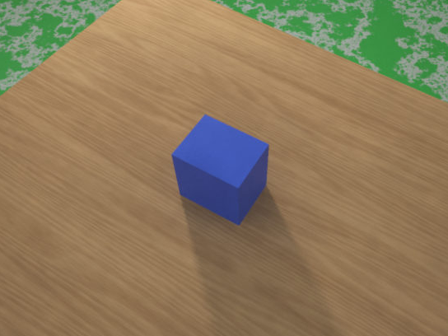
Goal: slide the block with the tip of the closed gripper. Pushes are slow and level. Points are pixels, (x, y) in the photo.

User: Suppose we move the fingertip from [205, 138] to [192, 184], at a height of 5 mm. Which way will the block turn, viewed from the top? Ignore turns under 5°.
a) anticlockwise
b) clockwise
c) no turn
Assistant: a
